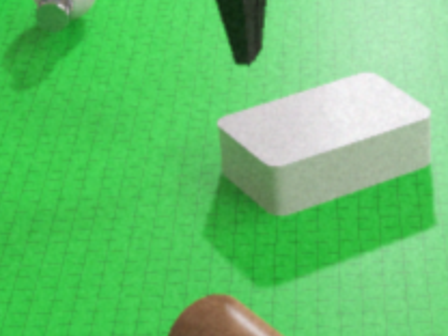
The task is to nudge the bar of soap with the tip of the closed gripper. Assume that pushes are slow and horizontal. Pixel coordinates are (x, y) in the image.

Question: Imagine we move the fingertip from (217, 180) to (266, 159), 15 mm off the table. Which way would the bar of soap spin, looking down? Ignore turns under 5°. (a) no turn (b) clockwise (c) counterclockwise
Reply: a
